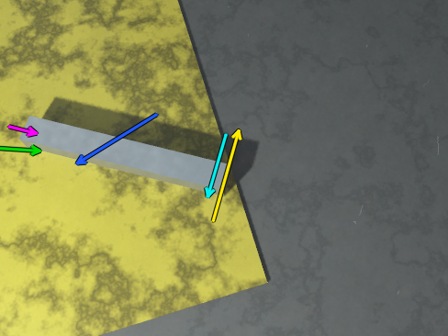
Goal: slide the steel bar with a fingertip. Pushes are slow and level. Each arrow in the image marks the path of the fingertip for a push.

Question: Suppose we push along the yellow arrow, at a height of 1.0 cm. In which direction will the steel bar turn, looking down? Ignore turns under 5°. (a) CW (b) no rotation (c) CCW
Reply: c

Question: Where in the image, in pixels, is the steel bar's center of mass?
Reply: (126, 155)

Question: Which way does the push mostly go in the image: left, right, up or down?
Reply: up
